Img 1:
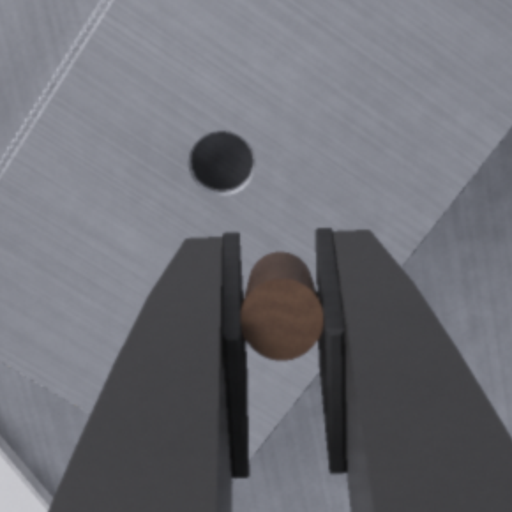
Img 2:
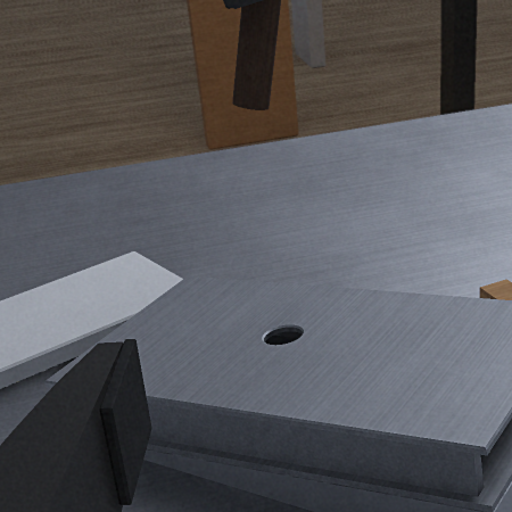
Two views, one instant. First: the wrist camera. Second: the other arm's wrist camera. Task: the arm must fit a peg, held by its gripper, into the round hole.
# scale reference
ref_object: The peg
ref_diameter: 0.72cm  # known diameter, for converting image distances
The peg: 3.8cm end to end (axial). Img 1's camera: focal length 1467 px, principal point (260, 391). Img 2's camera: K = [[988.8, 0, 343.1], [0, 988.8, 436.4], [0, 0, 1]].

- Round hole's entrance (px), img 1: (222, 163)
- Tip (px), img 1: (280, 283)
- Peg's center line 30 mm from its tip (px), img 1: (281, 311)
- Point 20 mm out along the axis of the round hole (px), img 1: (220, 211)
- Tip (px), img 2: (250, 105)
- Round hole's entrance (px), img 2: (282, 334)
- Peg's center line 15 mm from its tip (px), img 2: (259, 23)
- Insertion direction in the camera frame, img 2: [0.16, 0.83, 0.53]
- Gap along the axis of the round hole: 53.3 mm
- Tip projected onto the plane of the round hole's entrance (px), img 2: (300, 345)
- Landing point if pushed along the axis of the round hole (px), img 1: (272, 139)
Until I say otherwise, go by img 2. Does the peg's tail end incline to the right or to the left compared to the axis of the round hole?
Right
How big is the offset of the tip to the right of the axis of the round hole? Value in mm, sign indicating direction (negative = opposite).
3.3
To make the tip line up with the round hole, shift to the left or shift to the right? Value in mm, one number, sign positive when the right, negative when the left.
-3.3
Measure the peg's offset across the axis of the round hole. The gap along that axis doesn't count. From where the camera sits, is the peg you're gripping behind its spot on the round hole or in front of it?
In front
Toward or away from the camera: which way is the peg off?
Toward the camera
